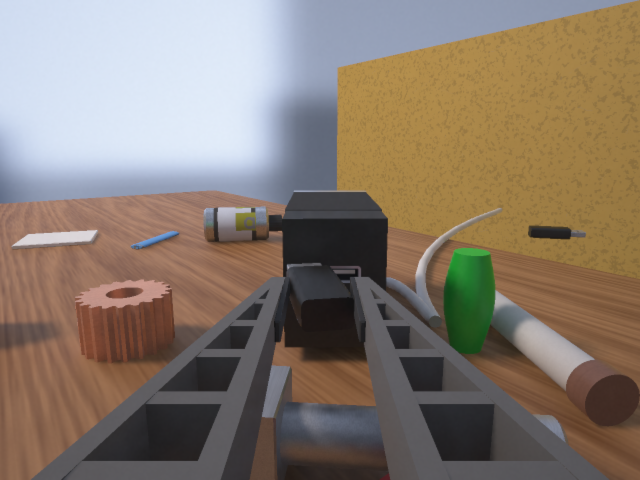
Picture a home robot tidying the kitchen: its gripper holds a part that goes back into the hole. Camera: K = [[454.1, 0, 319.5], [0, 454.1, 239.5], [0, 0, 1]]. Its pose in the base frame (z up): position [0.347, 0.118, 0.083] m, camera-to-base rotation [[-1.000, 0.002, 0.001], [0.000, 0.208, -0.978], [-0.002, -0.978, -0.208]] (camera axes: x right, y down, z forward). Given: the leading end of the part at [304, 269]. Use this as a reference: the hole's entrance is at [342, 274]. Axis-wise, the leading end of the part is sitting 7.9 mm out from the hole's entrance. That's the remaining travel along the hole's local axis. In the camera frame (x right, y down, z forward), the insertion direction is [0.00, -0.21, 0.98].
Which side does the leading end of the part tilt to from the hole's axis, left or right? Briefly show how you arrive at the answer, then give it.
Leading end at [304, 269]
30 mm back along its center line: [318, 297]
If it were straight, that would be at [300, 297]
The difference has a component of 18.3 px right
At about 3.43 px/mm, that's 18.3 / 3.43 = 5.3 mm
Its tail end leans asin(5.3 / 30) = 10° that way, so its leading end points left
=> left

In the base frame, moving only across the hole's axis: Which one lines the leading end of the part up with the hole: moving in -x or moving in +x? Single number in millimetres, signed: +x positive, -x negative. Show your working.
Move right ≈ 13.8 mm, along [-1.00, 0.00, 0.03]
Move away from the camera ≈ 4.5 mm, along [-0.03, 0.00, -1.00]
x: 13.8 × -1.0 + 4.5 × -0.03 = -13.9 mm
=> -13.9

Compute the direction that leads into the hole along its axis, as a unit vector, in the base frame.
[0.00, -1.00, 0.00]

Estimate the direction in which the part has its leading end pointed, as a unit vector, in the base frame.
[0.18, -0.98, 0.00]

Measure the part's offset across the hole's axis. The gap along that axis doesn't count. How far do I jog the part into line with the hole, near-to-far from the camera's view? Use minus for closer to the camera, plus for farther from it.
+4.5 mm

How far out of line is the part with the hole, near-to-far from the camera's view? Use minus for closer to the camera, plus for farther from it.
-4.5 mm
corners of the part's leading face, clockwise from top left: [287, 264], [320, 262], [320, 274], [287, 276]
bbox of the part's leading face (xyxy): [287, 262, 320, 276]
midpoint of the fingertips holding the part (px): [320, 285]
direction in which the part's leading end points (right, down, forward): [-0.18, -0.20, 0.96]
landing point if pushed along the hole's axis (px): [304, 263]
